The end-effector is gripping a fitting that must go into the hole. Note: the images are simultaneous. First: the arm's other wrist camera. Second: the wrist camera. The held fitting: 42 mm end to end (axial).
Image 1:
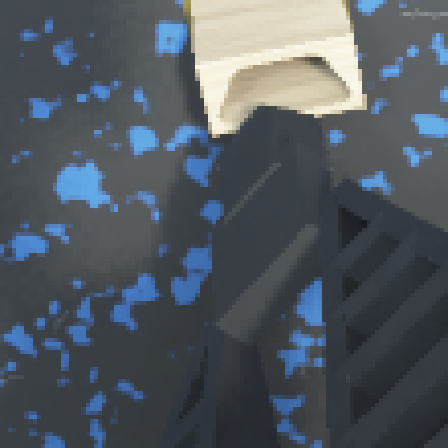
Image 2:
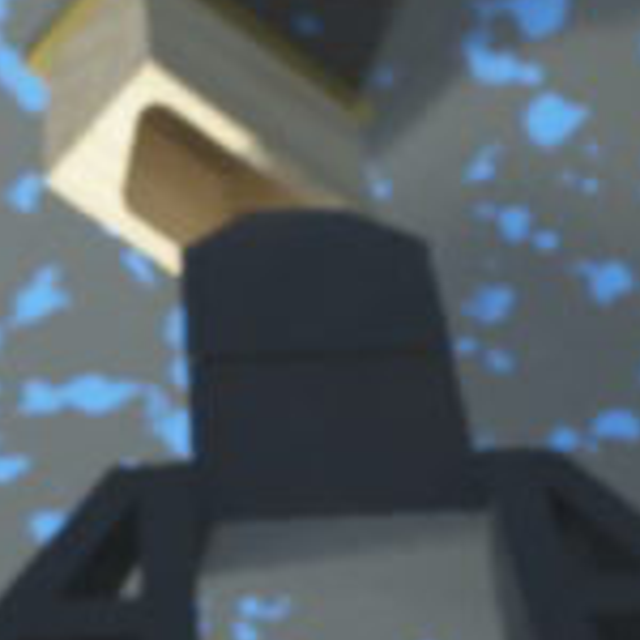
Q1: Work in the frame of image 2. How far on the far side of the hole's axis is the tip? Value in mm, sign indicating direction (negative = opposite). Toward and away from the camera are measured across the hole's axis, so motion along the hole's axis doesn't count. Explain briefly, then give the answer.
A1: Image 2: tip at (295, 224), hole at (219, 209)
Image 1: tip at (257, 120), hole at (281, 87)
Let g be the gap along the axis, d the offset away from image 2's camera, and s the offset to the right in image 2
s ≈ 5.6 mm
In image 2 it looks 2.0 mm out along the axis: 0.45 g + 0.89 d - 0.03 s = 2.0
In image 1 it looks 4.2 mm out along the axis: 0.5 g - 0.56 d + 0.66 s = 4.2
Solving: g = 2.4 mm, d = 1.2 mm
Final answer: +1.2
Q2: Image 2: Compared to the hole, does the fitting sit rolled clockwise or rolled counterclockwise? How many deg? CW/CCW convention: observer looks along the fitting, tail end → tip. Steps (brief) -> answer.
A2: Across its tip, its midline runs from (246, 226) to (344, 222)
Matched to the hole, that would run from (257, 197) to (332, 251)
So it's rolled about 41° counterclockwise
Final answer: counterclockwise, 41°
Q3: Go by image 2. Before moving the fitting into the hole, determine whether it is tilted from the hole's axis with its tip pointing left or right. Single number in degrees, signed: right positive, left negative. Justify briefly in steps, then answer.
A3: Tip at (295, 224)
30 mm back along its center line: (327, 447)
If it were straight, that would be at (340, 434)
The difference has a component of 14.9 px left
At about 15.31 px/mm, that's 14.9 / 15.31 = 1.0 mm
Its tail end leans asin(1.0 / 30) = 2° that way, so its tip points right
Final answer: +2
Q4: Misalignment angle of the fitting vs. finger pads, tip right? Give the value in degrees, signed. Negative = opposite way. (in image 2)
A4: 0
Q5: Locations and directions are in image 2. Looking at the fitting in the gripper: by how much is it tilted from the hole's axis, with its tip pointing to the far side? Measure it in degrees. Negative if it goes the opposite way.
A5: -2
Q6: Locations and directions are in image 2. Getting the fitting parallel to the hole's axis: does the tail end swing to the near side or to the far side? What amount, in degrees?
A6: near side, 2°
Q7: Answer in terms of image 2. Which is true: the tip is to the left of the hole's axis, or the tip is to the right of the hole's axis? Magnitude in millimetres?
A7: right, 5.6 mm
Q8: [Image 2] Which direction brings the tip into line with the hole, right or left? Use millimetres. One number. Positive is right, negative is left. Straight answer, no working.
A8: -5.6
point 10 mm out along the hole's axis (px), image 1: (288, 121)
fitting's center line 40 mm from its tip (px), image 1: (278, 279)
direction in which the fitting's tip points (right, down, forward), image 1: [-0.05, -0.42, 0.91]
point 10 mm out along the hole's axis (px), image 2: (228, 270)
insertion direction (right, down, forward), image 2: [-0.08, -0.39, 0.92]
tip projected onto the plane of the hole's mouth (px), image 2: (292, 210)
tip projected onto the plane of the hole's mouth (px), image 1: (255, 112)
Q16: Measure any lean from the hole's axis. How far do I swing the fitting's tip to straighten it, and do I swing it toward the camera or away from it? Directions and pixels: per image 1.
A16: 2°, toward the camera
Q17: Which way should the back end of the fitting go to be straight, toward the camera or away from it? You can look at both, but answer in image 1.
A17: Away from the camera, by 2°.
